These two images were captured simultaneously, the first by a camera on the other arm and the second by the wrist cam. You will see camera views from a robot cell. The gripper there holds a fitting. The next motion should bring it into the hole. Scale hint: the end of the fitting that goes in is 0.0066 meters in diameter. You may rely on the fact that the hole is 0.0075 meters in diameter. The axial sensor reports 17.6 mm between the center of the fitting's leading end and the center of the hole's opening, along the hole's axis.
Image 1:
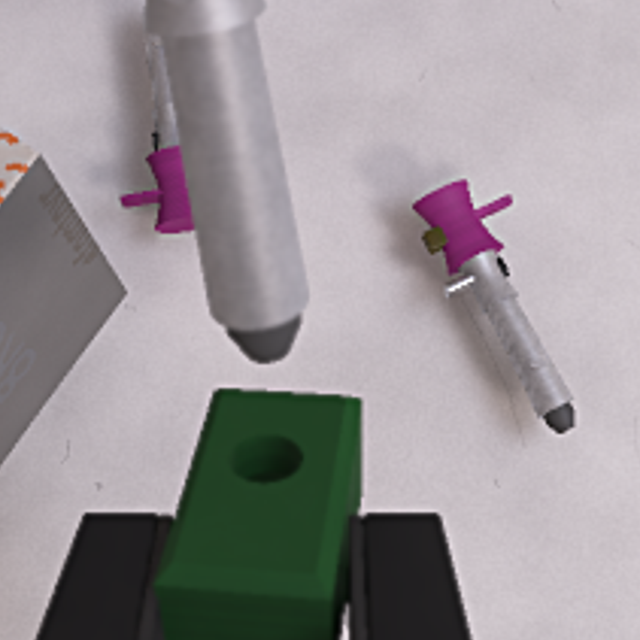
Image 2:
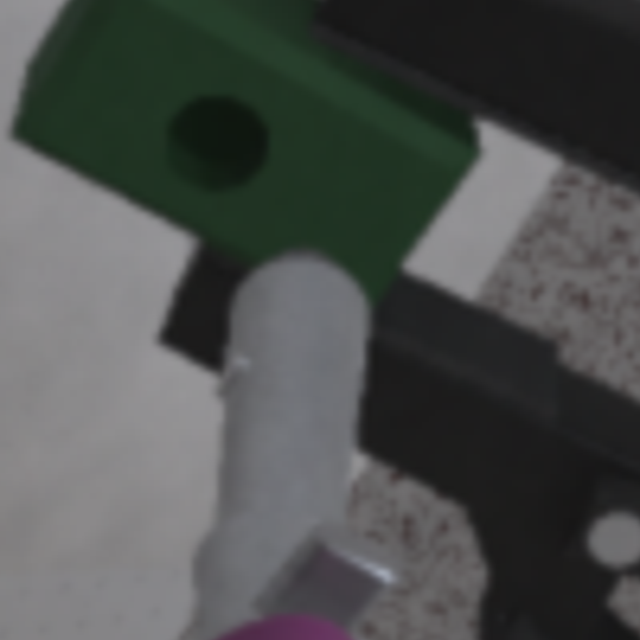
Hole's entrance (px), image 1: (265, 458)
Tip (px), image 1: (269, 350)
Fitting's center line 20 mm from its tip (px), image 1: (229, 142)
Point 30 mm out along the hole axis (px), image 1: (250, 191)
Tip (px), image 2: (304, 272)
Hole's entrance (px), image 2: (216, 143)
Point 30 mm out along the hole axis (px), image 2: (203, 346)
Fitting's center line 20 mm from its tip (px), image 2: (285, 458)
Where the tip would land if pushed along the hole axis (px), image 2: (303, 161)
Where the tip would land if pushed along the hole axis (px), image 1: (277, 499)

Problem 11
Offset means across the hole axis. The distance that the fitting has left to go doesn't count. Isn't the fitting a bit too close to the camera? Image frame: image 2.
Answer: No

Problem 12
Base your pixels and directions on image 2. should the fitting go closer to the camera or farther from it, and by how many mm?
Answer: closer to the camera, 1 mm

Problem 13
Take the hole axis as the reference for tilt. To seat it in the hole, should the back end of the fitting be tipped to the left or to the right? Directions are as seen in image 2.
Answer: right

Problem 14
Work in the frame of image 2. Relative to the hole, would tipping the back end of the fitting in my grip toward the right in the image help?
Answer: Yes

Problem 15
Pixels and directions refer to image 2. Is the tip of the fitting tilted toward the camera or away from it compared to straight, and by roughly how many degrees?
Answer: Toward the camera, 6°
